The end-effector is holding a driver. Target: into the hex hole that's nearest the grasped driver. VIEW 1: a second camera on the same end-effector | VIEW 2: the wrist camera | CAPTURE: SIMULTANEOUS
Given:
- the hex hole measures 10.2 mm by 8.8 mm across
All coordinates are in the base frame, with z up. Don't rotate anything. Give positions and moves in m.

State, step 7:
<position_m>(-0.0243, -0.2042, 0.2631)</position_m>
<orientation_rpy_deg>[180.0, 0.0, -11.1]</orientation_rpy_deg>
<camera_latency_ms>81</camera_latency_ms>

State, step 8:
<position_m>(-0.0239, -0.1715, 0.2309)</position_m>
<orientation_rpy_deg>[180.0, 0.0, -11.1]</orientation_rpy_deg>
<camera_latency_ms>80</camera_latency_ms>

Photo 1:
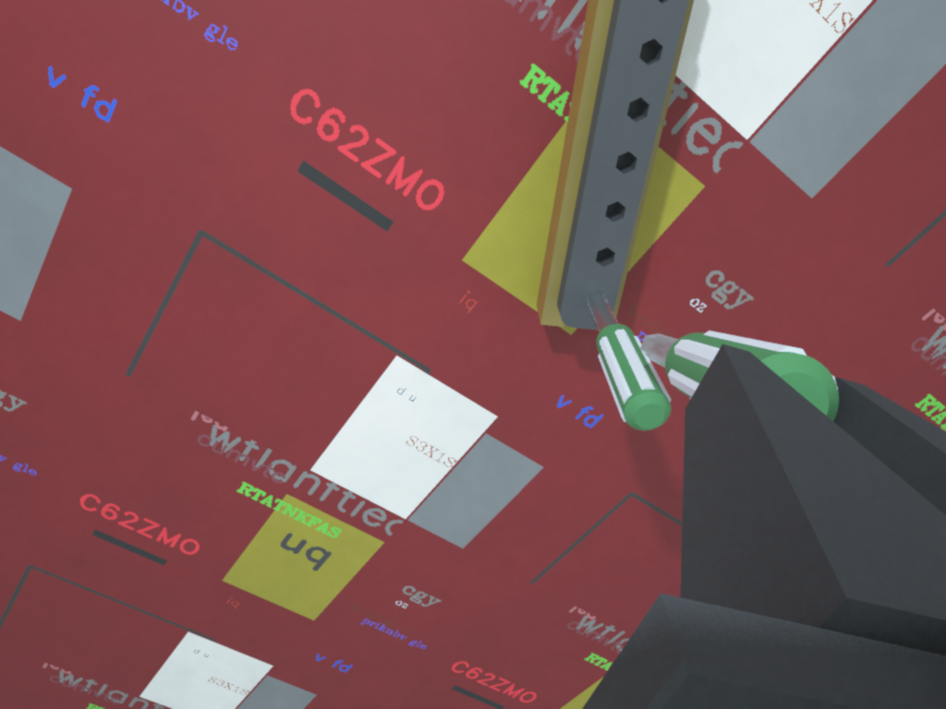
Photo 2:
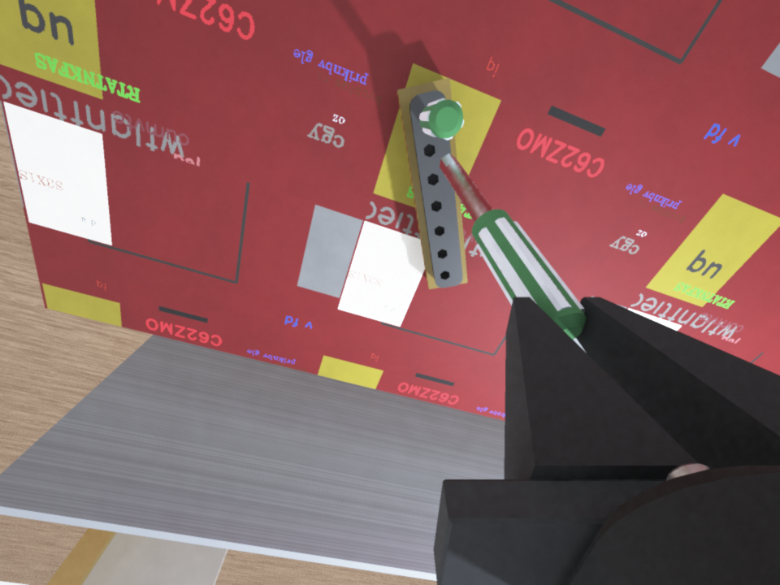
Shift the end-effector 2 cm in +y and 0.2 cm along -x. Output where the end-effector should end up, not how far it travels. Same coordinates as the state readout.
(-0.0259, -0.1515, 0.2309)
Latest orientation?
[180.0, 0.0, -11.1]
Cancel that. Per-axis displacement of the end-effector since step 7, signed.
(0.0004, 0.0327, -0.0322)
